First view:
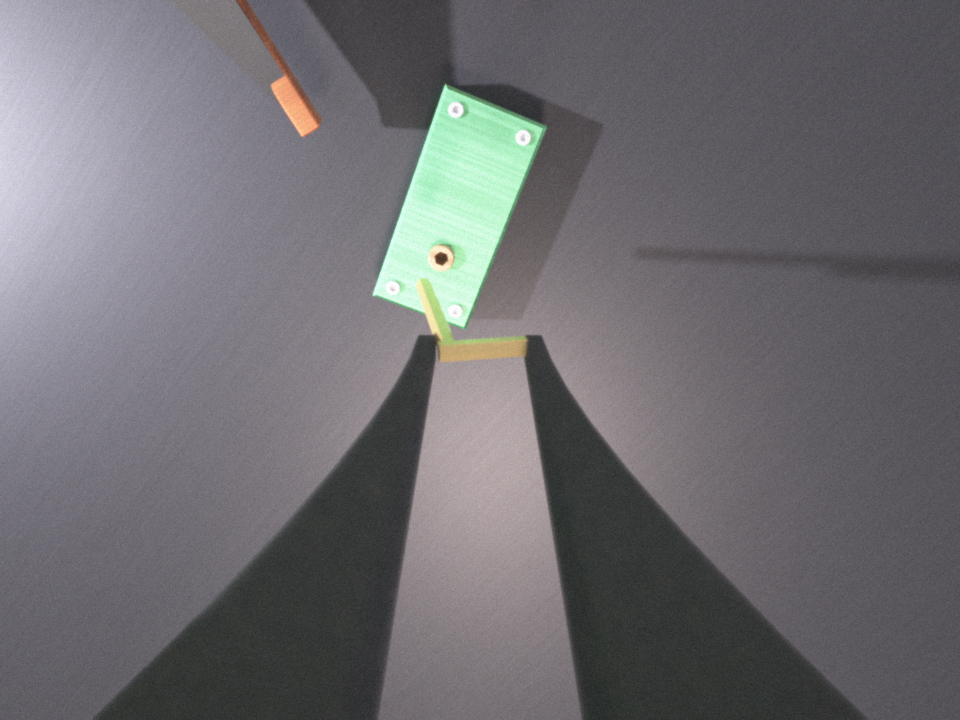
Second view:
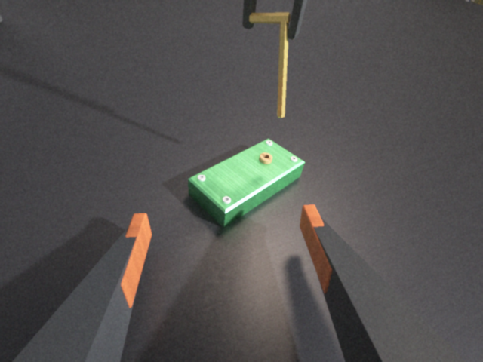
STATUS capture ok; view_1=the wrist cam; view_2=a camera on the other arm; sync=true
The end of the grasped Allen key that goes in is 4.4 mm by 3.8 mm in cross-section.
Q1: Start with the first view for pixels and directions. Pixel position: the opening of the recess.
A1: (441, 258)
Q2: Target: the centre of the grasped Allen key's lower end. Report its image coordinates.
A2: (423, 284)
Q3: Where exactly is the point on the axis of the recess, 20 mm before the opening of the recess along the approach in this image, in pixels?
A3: (437, 273)
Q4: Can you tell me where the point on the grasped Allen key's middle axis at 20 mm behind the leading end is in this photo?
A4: (432, 308)
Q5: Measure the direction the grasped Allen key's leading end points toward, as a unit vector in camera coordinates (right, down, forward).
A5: [-0.19, -0.40, 0.90]
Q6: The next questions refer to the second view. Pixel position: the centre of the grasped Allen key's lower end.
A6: (280, 116)
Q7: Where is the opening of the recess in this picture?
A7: (266, 156)
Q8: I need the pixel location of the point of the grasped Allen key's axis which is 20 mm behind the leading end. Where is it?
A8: (282, 79)
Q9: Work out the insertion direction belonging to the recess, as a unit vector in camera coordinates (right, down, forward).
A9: [-0.10, 0.73, 0.68]
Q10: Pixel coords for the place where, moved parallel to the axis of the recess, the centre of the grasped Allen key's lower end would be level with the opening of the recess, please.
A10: (271, 157)
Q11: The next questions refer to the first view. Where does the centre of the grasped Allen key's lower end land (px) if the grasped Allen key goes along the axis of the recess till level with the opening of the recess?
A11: (430, 262)
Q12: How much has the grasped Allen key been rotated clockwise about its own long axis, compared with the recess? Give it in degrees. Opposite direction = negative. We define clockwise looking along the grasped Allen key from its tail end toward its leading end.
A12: -21
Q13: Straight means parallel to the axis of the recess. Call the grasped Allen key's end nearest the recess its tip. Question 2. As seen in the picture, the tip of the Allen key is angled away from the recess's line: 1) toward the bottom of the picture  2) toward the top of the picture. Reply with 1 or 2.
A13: 2
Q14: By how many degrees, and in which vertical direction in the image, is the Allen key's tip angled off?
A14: 3° up
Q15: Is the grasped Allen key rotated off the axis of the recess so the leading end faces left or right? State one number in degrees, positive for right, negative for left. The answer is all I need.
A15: -11
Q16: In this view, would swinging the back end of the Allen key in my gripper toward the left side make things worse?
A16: No
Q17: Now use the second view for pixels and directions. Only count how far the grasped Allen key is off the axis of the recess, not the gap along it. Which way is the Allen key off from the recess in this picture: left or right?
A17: right
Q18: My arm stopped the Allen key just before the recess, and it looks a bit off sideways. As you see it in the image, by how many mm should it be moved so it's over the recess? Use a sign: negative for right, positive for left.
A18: +4 mm
